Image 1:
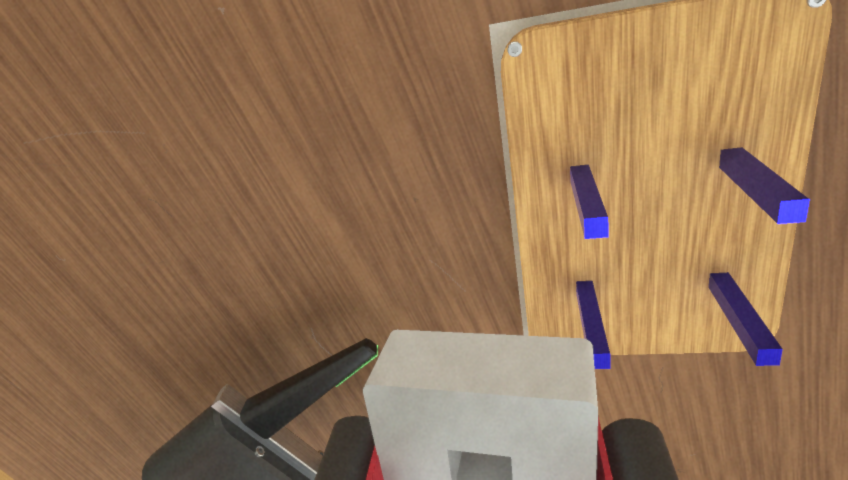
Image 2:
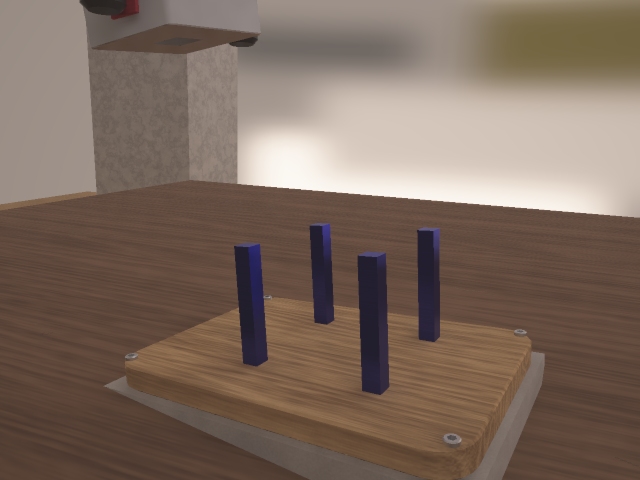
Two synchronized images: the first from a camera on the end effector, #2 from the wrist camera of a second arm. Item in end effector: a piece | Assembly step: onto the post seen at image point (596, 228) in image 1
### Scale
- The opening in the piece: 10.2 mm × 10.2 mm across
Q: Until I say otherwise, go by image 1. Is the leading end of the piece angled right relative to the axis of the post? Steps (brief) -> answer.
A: Leading end at (491, 409)
10 mm back along its center line: (484, 452)
If it were straight, that would be at (489, 453)
The difference has a component of 4.1 px left
At about 5.81 px/mm, that's 4.1 / 5.81 = 0.7 mm
Its back end leans asin(0.7 / 10) = 4° that way, so its leading end points right
So: yes

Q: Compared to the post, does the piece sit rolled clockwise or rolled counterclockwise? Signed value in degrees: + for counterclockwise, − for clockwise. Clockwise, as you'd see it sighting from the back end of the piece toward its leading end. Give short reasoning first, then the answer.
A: Across its leading end, its midline runs from (402, 401) to (590, 417)
Matched to the post, that would run from (403, 404) to (590, 414)
So it's rolled about 3° clockwise
So: -3

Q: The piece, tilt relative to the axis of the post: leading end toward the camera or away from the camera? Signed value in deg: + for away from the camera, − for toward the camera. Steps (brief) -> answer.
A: If it were straight, the piece would be seen about 47° from end-on
It's seen about 46° from end-on
Its back end leans 47 - 46 = 1° toward the camera, so its leading end points away from the camera
So: 1

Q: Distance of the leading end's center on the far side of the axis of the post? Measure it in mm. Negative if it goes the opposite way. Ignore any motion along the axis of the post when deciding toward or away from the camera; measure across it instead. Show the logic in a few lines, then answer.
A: Image 1: leading end at (491, 409), post at (596, 228)
Image 2: leading end at (178, 41), post at (247, 244)
Let g be the gap along the axis, d the offset away from image 1's camera, and s the offset to the right in image 1
s ≈ -27.5 mm
In image 1 it looks 27.5 mm out along the axis: 0.46 g + 0.87 d + 0.17 s = 27.5
In image 2 it looks 60.6 mm out along the axis: 0.98 g - 0.11 d + 0.14 s = 60.6
Solving: g = 66.0 mm, d = 2.1 mm
So: 2.1
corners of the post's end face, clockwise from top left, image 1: (583, 218), (608, 216), (608, 237), (584, 239)
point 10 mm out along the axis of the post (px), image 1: (601, 244)
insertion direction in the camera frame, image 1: [0.17, -0.47, 0.87]
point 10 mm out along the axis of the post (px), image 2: (245, 217)
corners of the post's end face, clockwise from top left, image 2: (234, 246), (245, 242), (260, 243), (248, 247)
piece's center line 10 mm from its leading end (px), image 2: (172, 5)
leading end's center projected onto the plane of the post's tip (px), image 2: (198, 261)
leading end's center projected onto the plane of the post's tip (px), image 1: (501, 244)

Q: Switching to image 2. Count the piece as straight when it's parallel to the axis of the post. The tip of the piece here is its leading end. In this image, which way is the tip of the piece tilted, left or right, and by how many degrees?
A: Right, 4 degrees

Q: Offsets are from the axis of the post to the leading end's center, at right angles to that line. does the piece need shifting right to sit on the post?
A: yes

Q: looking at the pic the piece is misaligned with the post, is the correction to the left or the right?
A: to the right

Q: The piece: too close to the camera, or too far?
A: Too close
